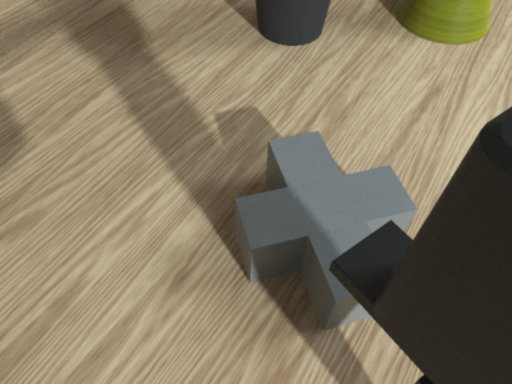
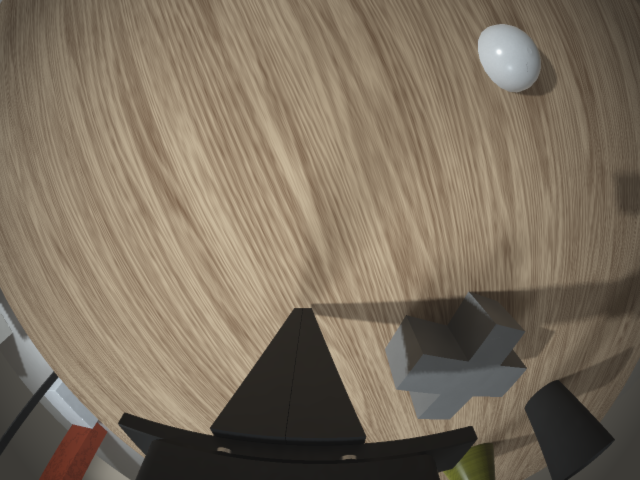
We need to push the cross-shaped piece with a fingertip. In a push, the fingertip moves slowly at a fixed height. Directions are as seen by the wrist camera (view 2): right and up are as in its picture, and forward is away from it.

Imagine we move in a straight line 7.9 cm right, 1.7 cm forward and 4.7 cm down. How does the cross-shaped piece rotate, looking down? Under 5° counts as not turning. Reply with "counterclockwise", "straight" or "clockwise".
counterclockwise
